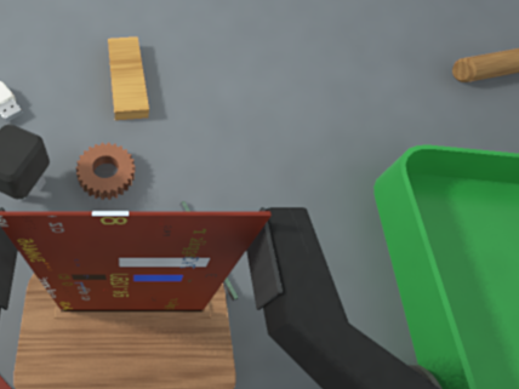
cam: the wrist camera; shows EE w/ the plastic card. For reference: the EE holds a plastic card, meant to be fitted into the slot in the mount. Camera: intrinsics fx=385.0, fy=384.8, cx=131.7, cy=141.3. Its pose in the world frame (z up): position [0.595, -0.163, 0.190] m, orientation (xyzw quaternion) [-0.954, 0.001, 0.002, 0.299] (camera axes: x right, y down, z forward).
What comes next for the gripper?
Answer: It's lined up and straight, so push it straight in.
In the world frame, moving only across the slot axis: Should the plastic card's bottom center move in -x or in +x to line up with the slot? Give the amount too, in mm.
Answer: +x, 0.2 mm
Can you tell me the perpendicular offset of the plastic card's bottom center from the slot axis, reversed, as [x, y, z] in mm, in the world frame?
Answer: [0.2, 0.3, 0.0]
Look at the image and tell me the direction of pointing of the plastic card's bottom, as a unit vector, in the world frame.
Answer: [0.00, 0.00, -1.00]
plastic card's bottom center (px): (132, 308)
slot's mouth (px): (132, 309)
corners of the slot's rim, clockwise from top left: (61, 306), (203, 306), (204, 311), (61, 312)
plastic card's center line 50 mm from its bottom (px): (132, 268)
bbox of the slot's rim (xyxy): [61, 306, 204, 312]
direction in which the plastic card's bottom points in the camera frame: [0.00, 0.57, 0.82]
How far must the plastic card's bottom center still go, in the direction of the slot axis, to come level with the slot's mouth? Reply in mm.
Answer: Can't tell exactly when looking along the axis: probably 0 to 12 mm. A side view would settle it.
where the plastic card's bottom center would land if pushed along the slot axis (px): (132, 309)
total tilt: 0°
